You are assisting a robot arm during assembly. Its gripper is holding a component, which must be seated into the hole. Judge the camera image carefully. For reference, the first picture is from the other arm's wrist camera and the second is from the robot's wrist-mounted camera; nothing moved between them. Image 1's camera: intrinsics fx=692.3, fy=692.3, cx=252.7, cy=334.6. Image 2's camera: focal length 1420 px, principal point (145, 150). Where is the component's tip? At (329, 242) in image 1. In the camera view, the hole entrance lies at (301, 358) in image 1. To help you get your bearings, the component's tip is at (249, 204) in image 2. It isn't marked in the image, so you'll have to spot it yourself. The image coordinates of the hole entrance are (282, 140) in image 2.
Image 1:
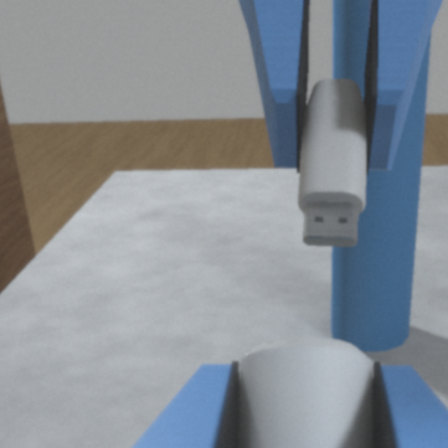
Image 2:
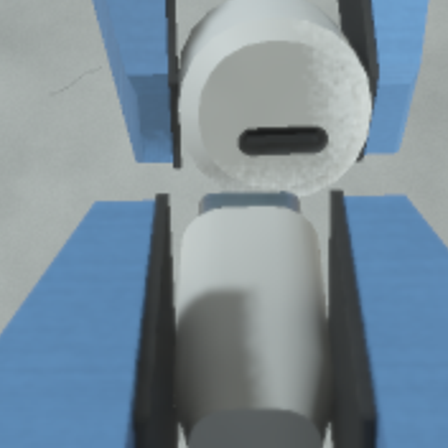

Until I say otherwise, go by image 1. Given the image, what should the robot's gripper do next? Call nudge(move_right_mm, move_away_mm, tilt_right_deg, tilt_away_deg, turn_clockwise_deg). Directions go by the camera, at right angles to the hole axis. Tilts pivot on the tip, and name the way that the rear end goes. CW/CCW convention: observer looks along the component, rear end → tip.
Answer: nudge(-4.2, -0.2, -3, -10, 0)
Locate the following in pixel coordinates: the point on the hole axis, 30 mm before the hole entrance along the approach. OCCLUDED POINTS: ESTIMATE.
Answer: (302, 175)
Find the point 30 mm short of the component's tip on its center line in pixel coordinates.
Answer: (335, 100)
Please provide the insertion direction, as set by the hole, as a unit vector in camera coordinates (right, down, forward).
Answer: [-0.03, 0.95, -0.32]
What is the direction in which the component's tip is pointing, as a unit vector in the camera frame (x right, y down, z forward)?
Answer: [-0.09, 0.88, -0.47]
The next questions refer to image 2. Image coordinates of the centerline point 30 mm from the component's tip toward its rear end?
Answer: (254, 426)
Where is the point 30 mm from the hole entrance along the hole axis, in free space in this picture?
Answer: (314, 247)
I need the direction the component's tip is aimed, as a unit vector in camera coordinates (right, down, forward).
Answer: [0.06, -0.43, 0.90]
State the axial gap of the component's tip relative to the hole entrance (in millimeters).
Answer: 18.5 mm
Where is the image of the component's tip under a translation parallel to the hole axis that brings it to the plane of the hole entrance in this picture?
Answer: (238, 144)
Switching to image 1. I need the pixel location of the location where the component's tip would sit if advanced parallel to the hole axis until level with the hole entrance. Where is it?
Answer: (330, 358)
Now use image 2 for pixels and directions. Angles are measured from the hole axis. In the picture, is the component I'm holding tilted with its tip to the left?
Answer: No
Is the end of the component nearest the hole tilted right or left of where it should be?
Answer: right
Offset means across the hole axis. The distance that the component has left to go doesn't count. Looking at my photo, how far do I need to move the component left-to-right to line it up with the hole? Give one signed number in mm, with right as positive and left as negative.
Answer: +4.1 mm
